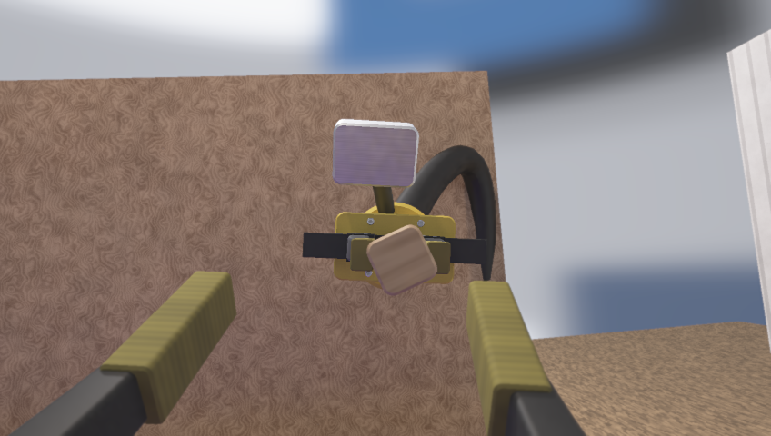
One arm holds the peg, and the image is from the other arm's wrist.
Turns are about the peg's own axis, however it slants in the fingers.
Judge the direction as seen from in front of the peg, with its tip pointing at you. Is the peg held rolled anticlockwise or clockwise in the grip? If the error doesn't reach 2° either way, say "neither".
Anticlockwise
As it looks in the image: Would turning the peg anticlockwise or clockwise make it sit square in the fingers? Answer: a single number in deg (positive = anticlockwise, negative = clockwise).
-27.2
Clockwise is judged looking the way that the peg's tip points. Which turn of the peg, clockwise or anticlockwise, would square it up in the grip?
Anticlockwise
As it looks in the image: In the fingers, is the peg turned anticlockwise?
Yes
